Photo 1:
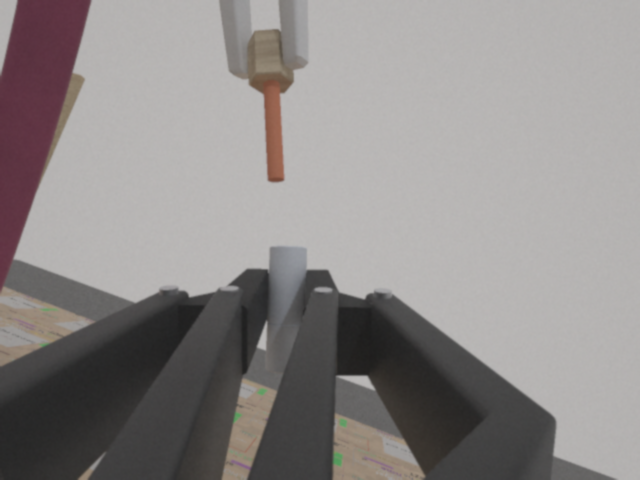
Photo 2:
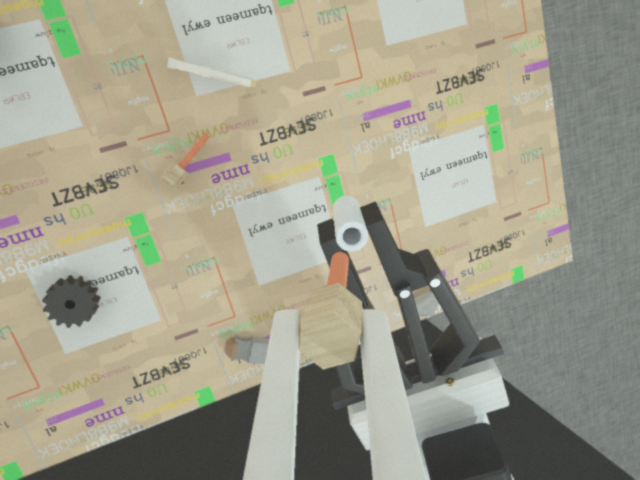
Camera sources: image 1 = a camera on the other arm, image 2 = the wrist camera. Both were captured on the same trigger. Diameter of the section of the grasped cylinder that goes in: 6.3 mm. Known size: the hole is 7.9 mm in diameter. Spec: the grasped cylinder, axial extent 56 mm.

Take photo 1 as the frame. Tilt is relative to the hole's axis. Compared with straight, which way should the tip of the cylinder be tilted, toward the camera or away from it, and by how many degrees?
Away from the camera, 2.6°

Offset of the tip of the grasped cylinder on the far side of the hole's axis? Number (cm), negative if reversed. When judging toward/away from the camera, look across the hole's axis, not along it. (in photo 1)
0.25

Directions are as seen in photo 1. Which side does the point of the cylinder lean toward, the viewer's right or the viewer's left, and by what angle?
The viewer's right, 4.7°

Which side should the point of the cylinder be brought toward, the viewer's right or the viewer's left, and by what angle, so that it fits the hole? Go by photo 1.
The viewer's left, 4.7°
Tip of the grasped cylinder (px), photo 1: (276, 180)
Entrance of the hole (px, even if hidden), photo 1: (288, 247)
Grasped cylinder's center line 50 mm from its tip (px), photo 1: (270, 56)
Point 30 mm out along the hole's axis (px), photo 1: (291, 166)
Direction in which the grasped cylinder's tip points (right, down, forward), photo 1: [0.06, 0.99, -0.14]
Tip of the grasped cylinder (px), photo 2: (340, 260)
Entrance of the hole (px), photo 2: (351, 236)
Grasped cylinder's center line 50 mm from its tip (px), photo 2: (330, 329)
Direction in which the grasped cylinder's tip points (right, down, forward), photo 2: [0.09, -0.33, 0.94]
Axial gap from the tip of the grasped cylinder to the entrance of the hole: 2.52 cm
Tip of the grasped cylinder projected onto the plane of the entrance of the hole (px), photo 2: (337, 237)
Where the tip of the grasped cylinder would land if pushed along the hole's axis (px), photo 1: (273, 247)
